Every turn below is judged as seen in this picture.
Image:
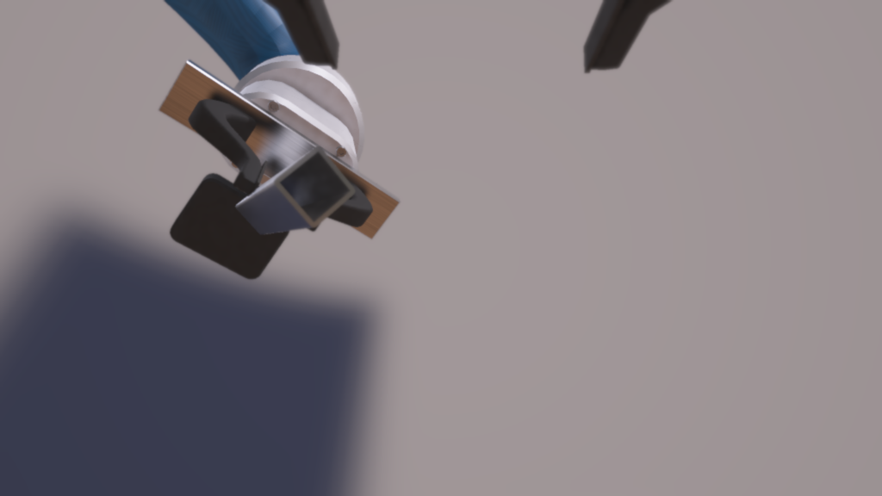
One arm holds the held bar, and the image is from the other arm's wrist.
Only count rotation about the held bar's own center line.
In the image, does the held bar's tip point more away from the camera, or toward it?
Toward
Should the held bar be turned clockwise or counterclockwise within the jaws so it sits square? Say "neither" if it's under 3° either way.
Counterclockwise
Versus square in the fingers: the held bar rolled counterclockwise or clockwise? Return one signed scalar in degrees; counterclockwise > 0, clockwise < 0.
-19
